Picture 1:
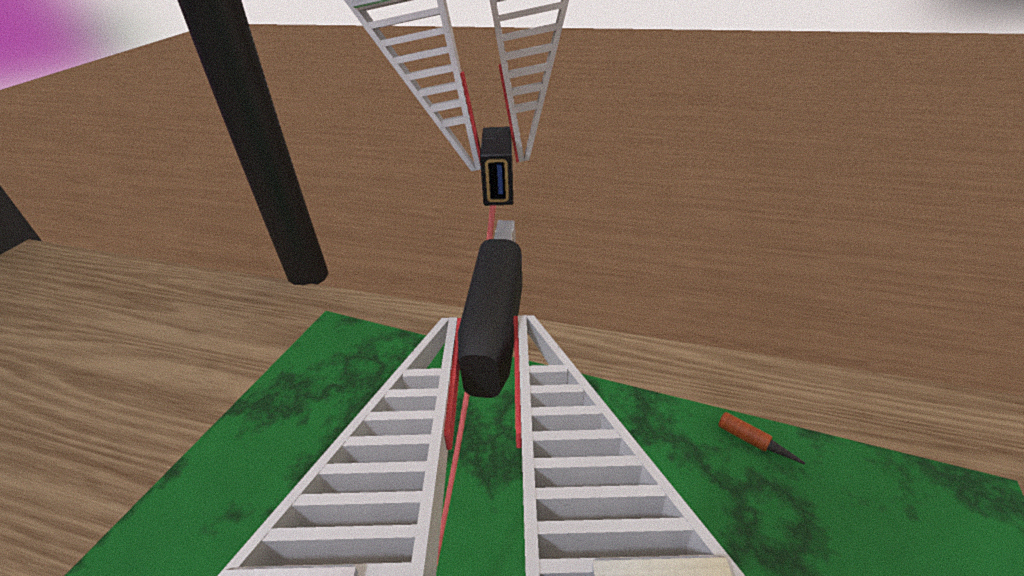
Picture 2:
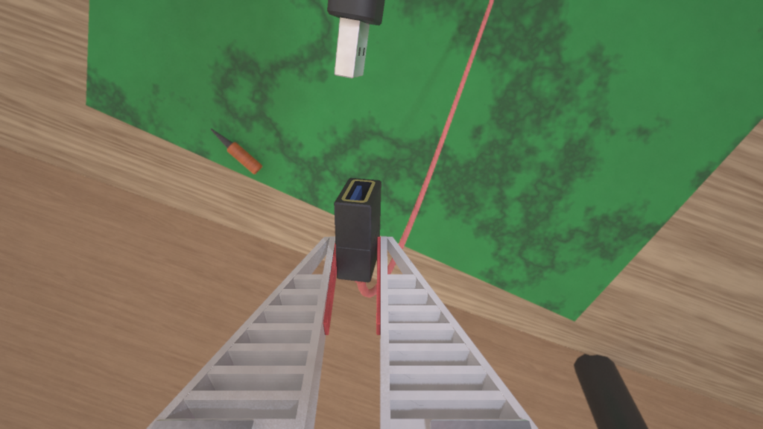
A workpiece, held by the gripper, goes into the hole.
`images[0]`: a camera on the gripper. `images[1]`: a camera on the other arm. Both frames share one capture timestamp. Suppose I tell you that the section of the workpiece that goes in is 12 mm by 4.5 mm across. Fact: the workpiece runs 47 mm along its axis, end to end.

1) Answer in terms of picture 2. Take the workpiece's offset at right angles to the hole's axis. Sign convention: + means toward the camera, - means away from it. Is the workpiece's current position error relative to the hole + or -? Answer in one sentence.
The error is -.

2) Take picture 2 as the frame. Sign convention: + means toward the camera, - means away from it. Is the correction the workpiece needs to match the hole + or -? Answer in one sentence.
The correction is +.

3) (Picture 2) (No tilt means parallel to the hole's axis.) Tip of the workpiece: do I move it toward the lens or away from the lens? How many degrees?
Away from the lens, 3°

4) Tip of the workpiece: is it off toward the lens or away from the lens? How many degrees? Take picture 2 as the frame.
Toward the lens, 3°

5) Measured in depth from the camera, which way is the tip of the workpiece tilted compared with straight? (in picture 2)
Toward the camera

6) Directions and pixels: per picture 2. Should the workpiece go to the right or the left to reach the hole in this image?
The right

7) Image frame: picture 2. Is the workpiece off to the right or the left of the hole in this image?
The left

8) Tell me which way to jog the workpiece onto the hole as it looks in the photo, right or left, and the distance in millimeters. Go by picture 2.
Right, 2 millimeters

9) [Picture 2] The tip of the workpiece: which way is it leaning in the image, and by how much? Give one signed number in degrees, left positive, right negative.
8°
